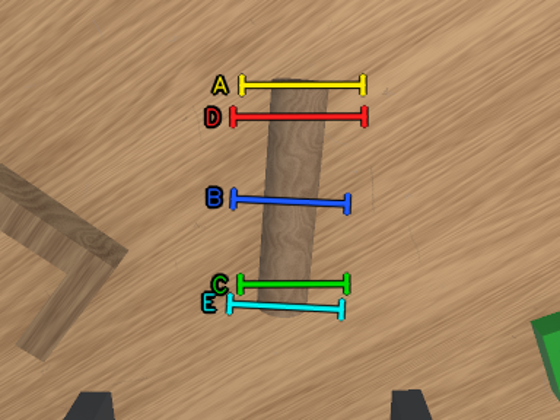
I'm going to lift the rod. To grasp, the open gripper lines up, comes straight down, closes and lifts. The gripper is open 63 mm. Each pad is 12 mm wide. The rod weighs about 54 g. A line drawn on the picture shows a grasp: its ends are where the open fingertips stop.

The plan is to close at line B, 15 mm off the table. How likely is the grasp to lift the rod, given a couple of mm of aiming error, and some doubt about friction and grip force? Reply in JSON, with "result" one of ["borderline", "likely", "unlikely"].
{"result": "likely"}
